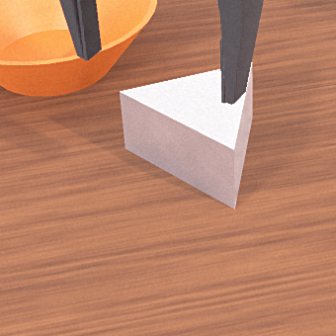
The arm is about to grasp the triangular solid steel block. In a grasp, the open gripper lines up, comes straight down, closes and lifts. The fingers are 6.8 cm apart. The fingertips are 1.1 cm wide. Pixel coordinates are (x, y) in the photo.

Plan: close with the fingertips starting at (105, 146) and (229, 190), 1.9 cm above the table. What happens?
The fingers miss it, and close on air.
